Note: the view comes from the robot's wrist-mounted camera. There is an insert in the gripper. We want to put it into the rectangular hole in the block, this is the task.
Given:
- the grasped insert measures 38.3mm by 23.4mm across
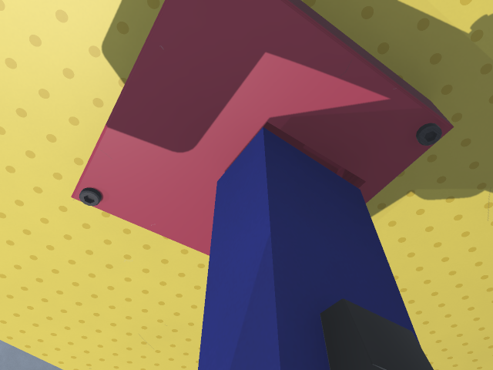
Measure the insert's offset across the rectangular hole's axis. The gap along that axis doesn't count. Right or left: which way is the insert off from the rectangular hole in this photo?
It's off to the left.

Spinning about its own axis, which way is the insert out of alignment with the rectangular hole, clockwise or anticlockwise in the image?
It's out clockwise.

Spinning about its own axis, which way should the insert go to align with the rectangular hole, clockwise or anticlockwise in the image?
It should go anticlockwise.

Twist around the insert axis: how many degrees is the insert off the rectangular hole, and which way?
2°, clockwise

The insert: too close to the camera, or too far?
Too close
